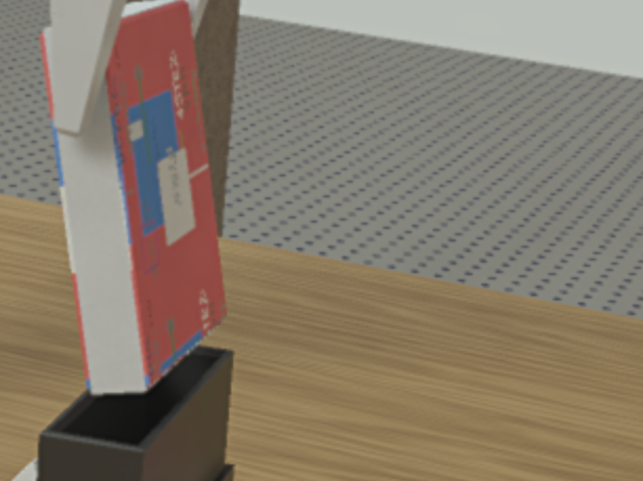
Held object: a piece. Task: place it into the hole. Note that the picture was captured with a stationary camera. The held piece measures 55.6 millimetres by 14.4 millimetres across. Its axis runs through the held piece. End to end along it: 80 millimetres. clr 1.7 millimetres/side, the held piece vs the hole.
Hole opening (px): [143, 388]
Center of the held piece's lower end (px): [162, 354]
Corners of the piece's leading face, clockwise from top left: [92, 393], [175, 323], [223, 320], [146, 390]
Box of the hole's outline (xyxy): [57, 340, 218, 442]
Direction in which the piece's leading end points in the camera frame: [0.10, 0.99, 0.11]
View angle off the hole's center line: 68 degrees
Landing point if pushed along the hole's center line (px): [159, 390]
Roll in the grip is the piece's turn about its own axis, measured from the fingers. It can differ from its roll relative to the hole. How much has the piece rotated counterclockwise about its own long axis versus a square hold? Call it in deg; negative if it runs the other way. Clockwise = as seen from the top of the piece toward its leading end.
1
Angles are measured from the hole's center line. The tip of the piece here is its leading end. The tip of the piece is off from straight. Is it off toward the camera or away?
toward
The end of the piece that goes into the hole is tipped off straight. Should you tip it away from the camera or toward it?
away
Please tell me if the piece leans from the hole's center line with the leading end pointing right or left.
Right
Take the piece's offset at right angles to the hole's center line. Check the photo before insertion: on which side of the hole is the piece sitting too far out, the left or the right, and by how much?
The right, 3.7 mm
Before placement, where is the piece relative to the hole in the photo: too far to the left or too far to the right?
It's too far to the right.
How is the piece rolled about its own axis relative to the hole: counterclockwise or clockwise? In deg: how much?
0 degrees
